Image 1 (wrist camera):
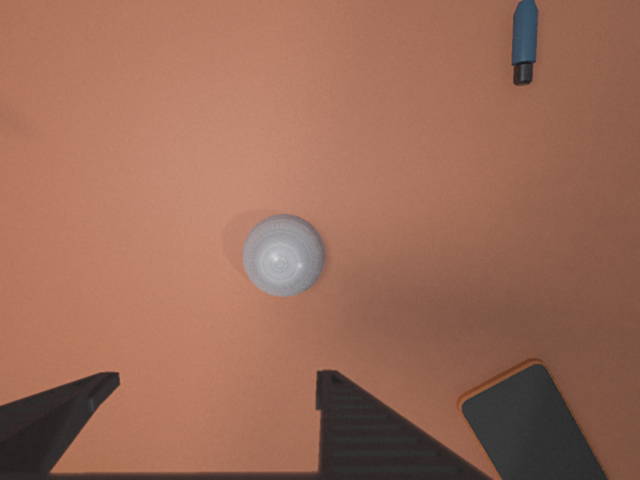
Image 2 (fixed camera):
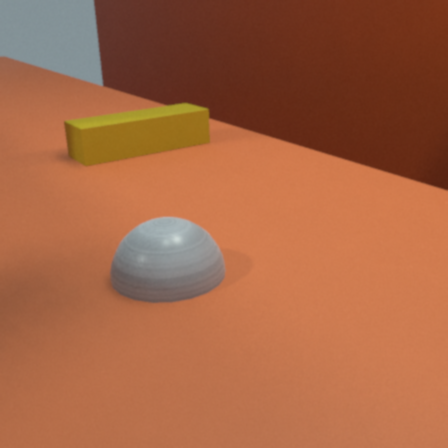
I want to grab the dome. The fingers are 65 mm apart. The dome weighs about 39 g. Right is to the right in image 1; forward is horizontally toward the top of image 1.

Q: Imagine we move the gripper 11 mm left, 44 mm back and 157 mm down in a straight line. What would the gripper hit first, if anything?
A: Nothing
